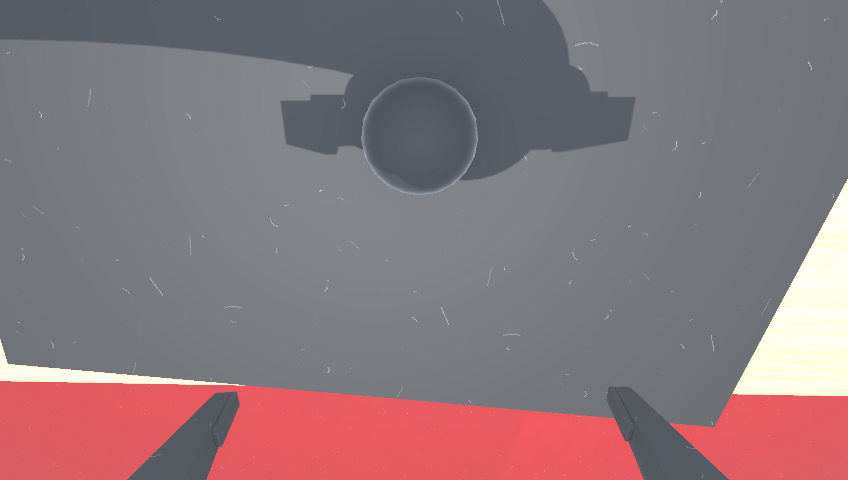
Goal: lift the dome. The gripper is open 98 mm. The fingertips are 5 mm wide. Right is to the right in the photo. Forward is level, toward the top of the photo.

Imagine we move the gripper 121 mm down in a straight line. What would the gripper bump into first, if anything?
Nothing
